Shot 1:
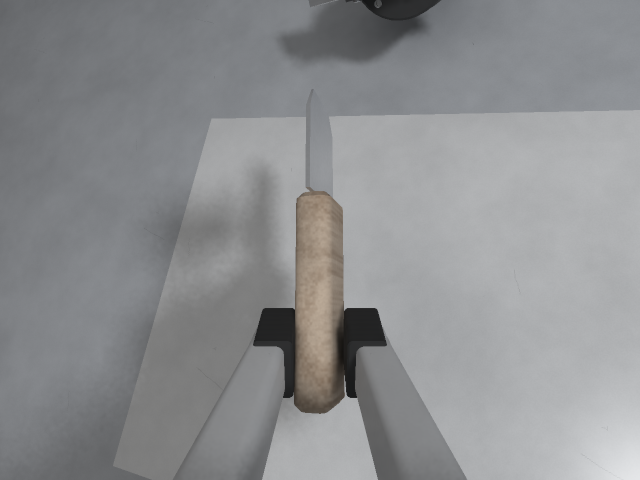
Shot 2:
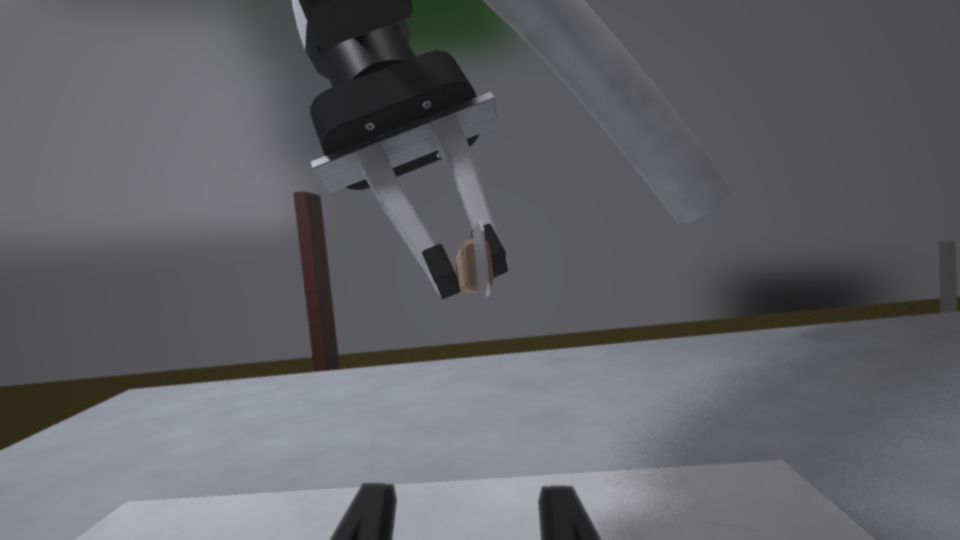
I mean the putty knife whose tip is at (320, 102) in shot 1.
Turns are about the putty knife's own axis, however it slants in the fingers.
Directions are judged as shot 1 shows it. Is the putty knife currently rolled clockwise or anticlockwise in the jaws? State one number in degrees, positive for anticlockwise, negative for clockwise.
17
